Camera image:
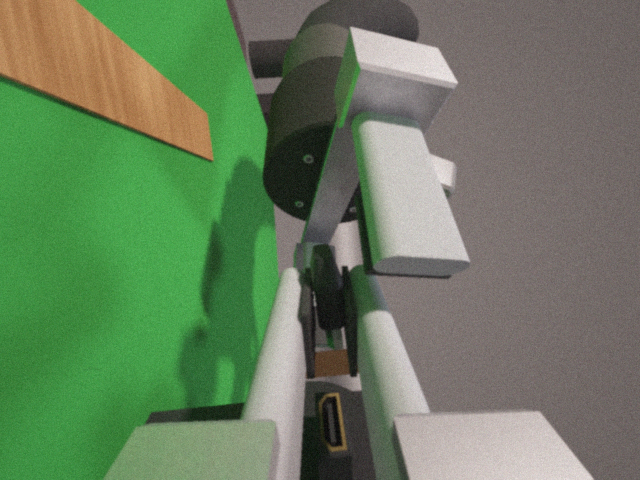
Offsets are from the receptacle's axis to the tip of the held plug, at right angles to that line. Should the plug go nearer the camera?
Yes
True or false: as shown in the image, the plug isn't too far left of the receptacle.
True
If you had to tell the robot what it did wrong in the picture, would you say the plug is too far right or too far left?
I'd say it's too far right.
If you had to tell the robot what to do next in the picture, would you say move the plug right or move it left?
I'd say move it left.
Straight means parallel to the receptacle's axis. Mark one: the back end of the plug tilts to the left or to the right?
left
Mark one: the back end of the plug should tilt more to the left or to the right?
right
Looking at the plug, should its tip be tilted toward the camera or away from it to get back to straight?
away
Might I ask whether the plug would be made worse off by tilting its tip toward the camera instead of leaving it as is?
Yes
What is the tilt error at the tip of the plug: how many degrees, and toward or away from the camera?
5° toward the camera
